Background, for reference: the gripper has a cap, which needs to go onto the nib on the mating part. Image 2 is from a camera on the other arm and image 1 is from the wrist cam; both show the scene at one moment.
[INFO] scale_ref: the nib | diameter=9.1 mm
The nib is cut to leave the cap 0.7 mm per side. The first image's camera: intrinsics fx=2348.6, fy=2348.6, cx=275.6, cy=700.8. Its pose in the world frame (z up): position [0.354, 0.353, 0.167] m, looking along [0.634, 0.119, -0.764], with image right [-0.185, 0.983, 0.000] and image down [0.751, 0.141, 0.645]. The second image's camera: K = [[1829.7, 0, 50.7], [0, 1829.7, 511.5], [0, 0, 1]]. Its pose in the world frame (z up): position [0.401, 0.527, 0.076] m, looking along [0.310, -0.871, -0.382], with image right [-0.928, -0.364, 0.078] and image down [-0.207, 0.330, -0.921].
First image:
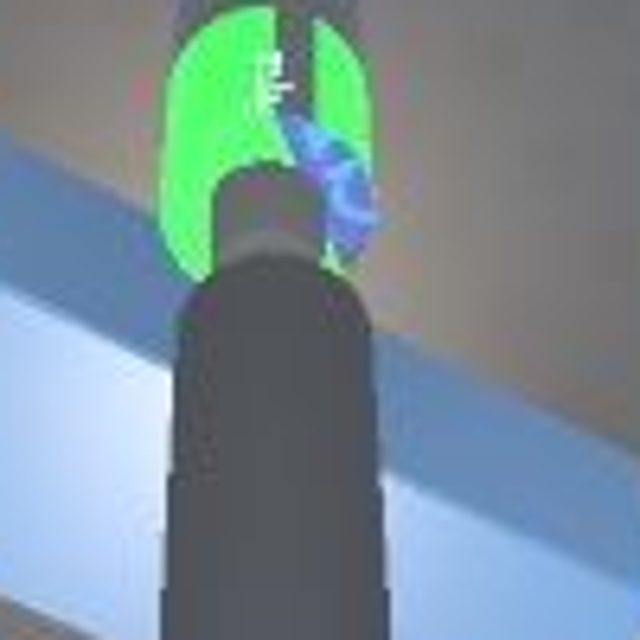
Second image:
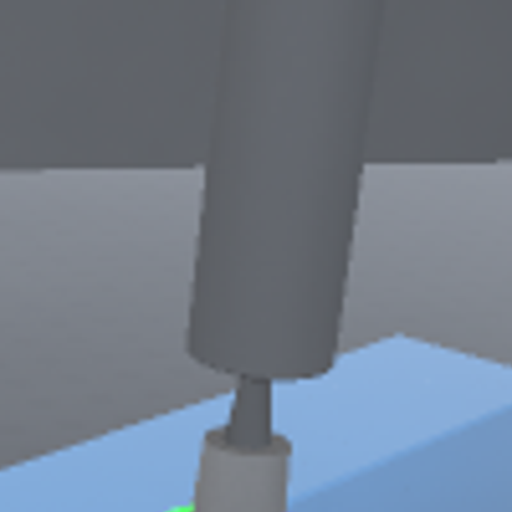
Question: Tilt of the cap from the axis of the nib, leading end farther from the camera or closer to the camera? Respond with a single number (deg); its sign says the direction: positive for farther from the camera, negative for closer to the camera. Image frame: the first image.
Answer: 0
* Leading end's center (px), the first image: (274, 338)
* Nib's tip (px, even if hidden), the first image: (266, 324)
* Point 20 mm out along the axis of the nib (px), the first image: (265, 488)
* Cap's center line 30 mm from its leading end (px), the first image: (275, 602)
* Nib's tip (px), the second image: (255, 376)
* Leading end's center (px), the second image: (259, 357)
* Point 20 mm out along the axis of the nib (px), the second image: (282, 161)
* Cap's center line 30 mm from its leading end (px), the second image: (302, 23)
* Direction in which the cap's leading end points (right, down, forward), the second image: [-0.08, 0.92, 0.38]
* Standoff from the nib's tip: 2 mm
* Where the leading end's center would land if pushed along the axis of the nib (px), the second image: (257, 378)
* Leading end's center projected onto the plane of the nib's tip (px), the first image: (274, 322)
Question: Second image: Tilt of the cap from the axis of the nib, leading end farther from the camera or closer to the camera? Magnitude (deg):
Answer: 0°
